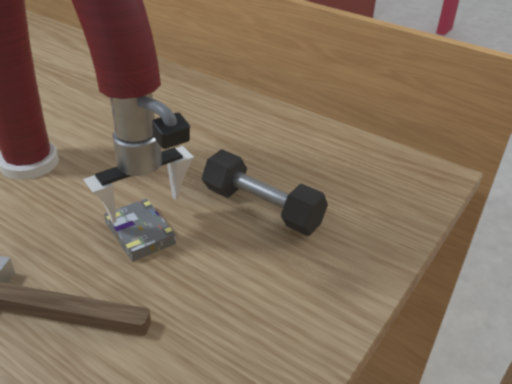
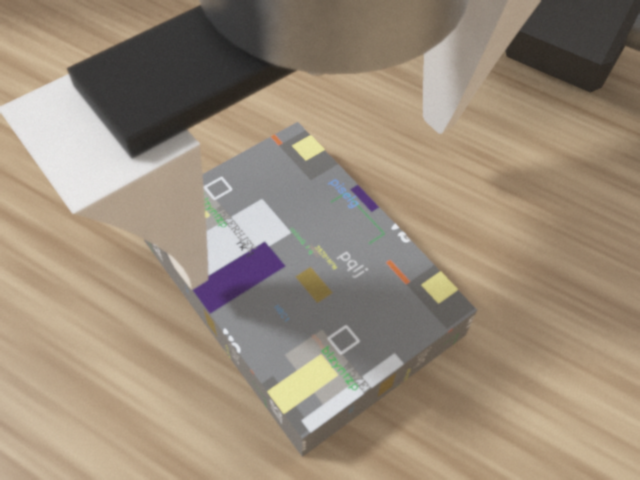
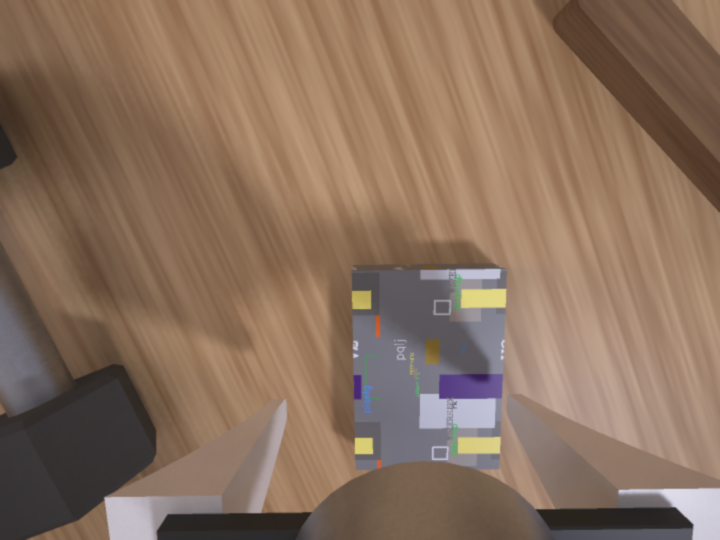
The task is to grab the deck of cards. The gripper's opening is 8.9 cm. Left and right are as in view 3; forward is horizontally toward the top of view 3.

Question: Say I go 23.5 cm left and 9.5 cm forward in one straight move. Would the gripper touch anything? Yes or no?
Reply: Yes
